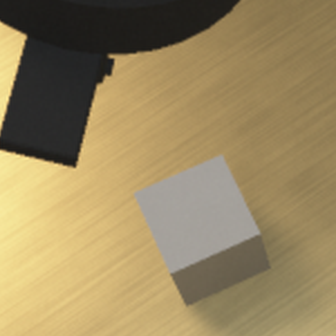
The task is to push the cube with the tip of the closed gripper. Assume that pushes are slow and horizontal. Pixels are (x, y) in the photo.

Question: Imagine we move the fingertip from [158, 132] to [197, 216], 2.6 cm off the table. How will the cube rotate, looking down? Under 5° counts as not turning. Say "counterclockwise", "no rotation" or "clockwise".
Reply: no rotation
